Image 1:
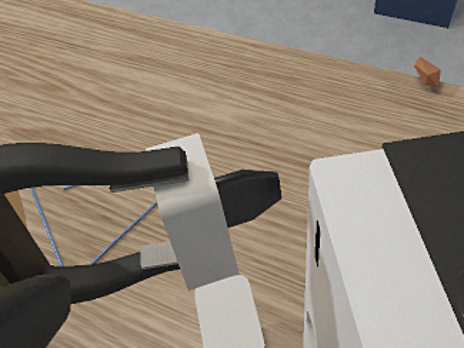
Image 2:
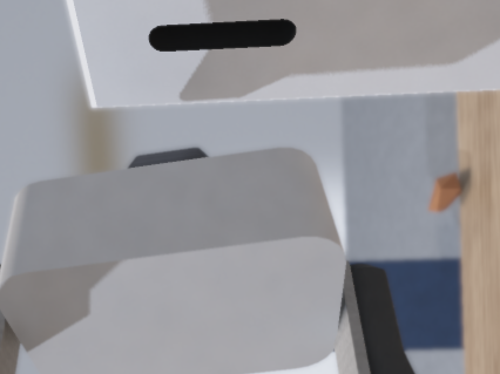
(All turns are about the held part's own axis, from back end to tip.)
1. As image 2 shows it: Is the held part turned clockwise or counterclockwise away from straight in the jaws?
counterclockwise
